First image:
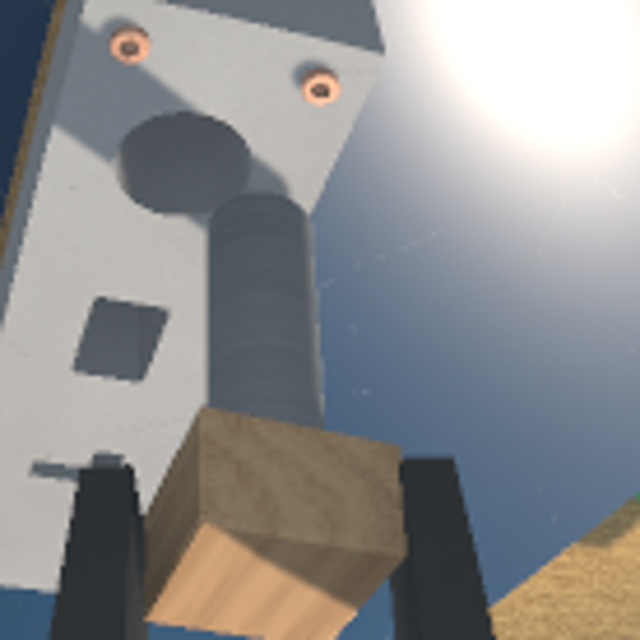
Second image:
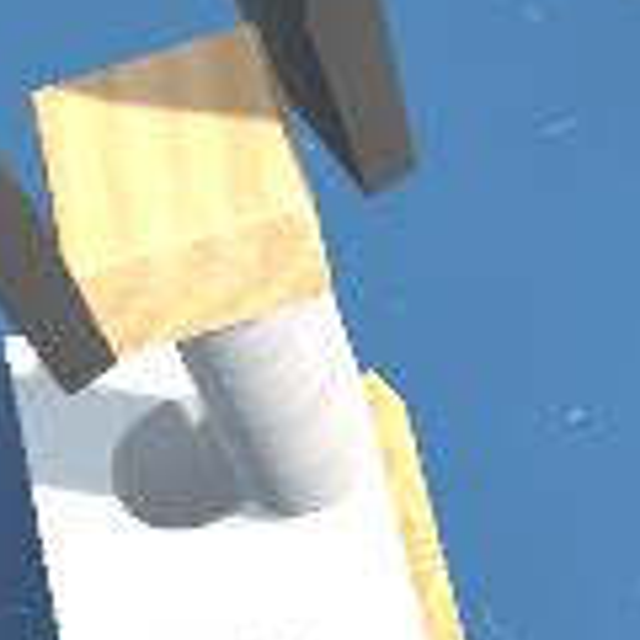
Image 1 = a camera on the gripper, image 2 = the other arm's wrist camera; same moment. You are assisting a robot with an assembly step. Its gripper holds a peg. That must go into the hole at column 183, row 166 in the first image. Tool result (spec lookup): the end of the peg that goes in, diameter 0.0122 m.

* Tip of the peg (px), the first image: (259, 230)
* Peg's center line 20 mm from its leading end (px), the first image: (263, 363)
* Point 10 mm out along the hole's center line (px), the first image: (184, 226)
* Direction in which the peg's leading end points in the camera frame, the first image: [0.01, -0.81, 0.59]
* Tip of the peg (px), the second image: (302, 460)
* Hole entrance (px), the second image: (190, 461)
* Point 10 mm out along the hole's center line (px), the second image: (163, 400)
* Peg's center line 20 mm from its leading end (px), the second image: (247, 338)
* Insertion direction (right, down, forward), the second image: [0.21, 0.43, 0.88]
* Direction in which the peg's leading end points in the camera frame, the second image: [0.24, 0.40, 0.88]
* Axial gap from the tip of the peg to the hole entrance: 2 mm
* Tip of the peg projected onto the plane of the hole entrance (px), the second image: (308, 474)
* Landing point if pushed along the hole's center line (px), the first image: (258, 217)

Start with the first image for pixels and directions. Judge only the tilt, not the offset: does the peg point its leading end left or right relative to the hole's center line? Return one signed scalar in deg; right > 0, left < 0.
2

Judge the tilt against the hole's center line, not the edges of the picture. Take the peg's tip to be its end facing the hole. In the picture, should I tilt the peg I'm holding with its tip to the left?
Yes

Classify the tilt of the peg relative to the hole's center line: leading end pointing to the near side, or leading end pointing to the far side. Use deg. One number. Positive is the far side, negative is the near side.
-1

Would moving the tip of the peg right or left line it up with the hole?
Left

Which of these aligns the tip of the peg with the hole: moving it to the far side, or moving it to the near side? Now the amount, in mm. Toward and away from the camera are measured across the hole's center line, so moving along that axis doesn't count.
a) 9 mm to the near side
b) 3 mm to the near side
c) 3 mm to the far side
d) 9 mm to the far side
a

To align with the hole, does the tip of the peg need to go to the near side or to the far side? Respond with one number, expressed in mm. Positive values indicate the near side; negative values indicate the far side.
9
